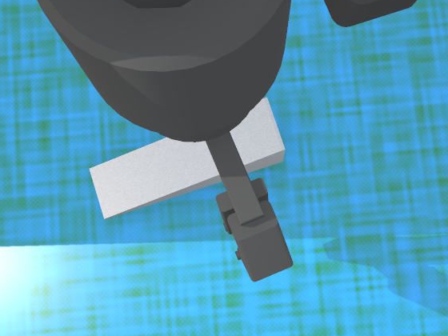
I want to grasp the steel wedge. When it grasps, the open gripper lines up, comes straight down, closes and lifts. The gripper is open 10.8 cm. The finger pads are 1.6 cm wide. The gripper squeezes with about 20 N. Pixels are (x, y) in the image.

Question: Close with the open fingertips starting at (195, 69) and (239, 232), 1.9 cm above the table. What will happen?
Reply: It's held firmly, and lifts cleanly.
